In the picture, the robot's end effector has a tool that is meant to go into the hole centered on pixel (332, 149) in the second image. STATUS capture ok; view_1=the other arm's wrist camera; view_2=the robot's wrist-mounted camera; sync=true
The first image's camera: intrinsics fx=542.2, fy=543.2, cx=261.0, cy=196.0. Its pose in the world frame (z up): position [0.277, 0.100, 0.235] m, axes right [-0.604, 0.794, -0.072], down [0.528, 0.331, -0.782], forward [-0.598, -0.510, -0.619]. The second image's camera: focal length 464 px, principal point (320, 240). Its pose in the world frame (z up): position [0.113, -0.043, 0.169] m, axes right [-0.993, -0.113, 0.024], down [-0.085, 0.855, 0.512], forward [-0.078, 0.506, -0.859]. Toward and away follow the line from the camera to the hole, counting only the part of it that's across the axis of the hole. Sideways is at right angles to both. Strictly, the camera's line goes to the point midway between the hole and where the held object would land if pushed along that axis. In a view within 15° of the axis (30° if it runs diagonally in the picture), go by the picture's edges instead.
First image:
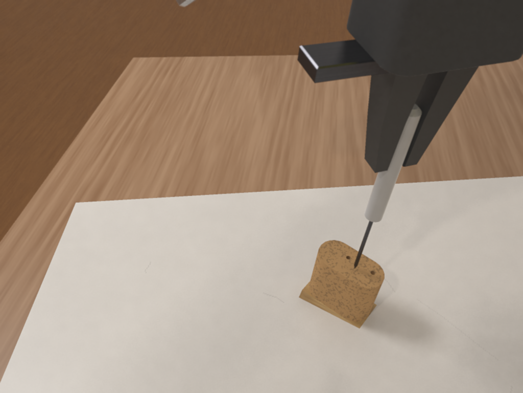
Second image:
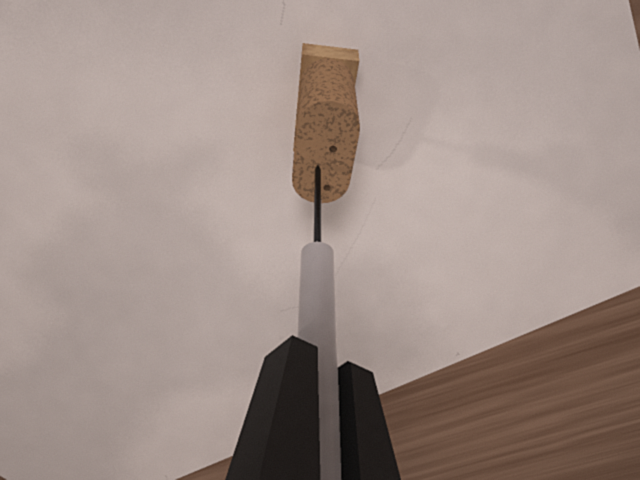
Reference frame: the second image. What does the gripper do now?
Shift the tool 4.7 mm right and 5.4 mm towards the camera. Then push it straight in.
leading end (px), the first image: (354, 268)
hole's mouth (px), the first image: (348, 257)
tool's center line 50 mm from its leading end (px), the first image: (379, 199)
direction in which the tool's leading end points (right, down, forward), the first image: [-0.09, 0.70, 0.71]
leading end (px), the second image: (317, 164)
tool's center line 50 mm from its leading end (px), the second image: (317, 285)
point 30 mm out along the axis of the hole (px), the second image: (335, 211)
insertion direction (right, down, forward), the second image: [0.00, -0.68, 0.74]
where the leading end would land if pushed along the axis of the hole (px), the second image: (317, 164)
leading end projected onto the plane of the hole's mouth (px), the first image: (354, 268)
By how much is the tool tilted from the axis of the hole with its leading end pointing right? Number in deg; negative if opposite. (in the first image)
0
